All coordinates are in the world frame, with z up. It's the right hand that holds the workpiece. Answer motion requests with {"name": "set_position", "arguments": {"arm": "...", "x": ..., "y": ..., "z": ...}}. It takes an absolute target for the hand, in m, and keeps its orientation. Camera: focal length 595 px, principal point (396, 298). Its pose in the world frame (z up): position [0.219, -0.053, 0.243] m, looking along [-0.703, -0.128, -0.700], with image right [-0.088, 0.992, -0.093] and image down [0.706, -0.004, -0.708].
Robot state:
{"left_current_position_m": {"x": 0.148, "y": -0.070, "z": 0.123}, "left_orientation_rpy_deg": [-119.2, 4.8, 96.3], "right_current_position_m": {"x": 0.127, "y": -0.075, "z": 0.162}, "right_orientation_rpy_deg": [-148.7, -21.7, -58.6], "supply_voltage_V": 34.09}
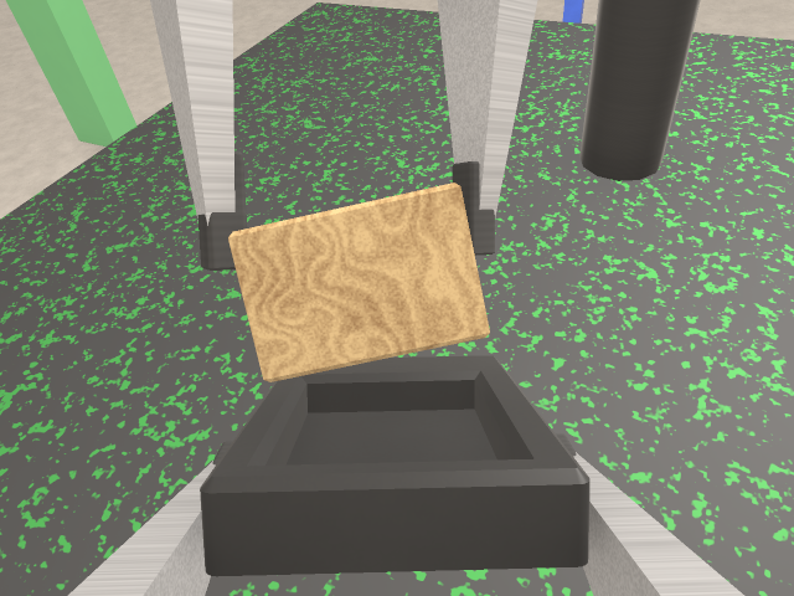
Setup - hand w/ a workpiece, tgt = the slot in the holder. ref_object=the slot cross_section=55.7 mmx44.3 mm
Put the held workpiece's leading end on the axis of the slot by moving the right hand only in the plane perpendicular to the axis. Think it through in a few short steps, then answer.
Now at {"x": 0.127, "y": -0.075, "z": 0.162}
Move by {"x": 0.001, "y": 0.001, "z": 0.000}
x: 0.127 + 0.001 = 0.128
y: -0.075 + 0.001 = -0.074
z: 0.162 + 0.000 = 0.162
Answer: {"name": "set_position", "arguments": {"arm": "right", "x": 0.128, "y": -0.074, "z": 0.162}}

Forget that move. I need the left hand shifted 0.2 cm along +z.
{"name": "set_position", "arguments": {"arm": "left", "x": 0.148, "y": -0.070, "z": 0.125}}

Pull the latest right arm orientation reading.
[-148.7, -21.7, -58.6]
